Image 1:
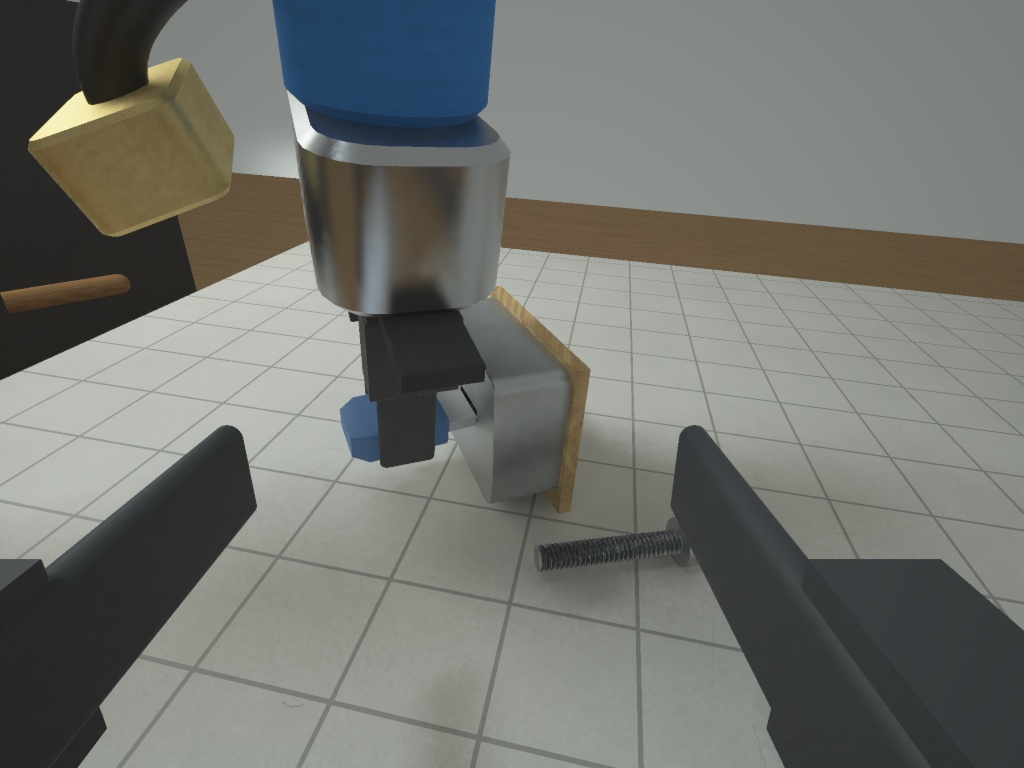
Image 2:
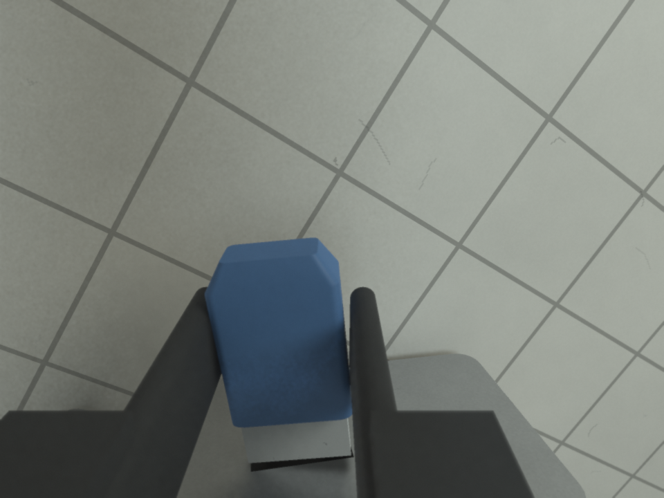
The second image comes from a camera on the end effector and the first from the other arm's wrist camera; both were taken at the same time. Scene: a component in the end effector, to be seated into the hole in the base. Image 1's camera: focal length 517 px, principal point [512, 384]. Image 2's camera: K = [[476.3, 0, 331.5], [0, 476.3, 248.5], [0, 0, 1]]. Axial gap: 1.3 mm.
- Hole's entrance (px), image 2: [301, 450]

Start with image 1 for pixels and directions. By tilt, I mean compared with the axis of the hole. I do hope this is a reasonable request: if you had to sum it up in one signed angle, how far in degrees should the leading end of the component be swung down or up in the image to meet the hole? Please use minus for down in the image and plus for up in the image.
-3°

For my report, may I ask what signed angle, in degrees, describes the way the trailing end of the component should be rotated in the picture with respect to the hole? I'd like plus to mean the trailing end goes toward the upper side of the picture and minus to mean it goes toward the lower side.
+3°

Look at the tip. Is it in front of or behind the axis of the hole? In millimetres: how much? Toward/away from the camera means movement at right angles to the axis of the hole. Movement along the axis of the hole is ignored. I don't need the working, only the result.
0 mm
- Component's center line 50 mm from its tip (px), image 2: [270, 252]
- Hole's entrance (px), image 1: [468, 405]

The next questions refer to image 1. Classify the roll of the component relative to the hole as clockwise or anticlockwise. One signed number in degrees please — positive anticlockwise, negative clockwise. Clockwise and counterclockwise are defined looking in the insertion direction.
-10

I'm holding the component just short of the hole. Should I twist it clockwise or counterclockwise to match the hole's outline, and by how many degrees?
Counterclockwise, 10 degrees.

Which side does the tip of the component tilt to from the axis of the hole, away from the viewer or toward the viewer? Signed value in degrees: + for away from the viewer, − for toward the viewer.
+4

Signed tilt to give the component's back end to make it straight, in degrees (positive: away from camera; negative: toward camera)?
+4°
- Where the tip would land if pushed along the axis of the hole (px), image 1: [468, 405]
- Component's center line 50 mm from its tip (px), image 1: [347, 432]
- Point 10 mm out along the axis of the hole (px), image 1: [445, 408]
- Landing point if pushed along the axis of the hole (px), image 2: [300, 450]
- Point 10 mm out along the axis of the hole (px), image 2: [300, 416]
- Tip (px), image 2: [300, 446]
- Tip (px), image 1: [465, 405]
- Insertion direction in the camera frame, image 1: [0.93, -0.14, 0.34]
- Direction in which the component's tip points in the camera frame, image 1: [0.89, -0.19, 0.42]
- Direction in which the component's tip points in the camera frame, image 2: [0.10, 0.93, 0.36]
